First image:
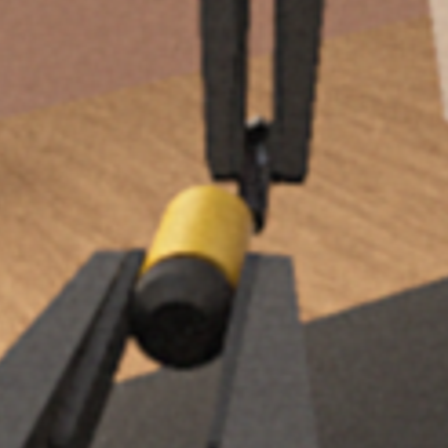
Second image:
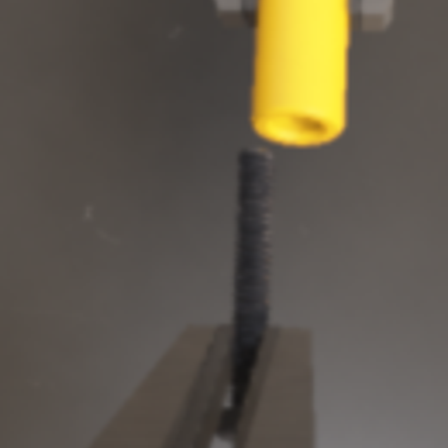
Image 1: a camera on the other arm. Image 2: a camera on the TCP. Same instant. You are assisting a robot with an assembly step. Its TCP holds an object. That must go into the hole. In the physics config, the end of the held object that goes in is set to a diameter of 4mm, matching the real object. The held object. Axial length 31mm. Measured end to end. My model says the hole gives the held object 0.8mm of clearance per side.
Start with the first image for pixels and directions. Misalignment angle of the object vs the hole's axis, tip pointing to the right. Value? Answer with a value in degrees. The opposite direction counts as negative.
1.6
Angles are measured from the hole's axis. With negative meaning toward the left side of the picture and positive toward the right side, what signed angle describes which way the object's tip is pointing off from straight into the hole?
+1.6°
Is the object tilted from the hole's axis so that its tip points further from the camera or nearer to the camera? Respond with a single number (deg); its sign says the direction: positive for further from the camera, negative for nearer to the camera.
1.1
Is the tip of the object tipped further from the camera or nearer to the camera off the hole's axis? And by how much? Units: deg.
further, 1.1°
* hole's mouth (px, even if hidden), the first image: (208, 227)
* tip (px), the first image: (249, 221)
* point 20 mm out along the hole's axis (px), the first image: (224, 174)
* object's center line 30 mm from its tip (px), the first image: (259, 142)
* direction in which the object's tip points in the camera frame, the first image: [0.00, 0.40, -0.92]
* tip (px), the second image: (256, 154)
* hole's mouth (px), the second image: (297, 128)
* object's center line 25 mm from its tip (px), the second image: (248, 381)
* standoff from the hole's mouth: 3 mm
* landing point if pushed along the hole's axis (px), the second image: (258, 128)
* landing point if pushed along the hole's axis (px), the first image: (247, 230)
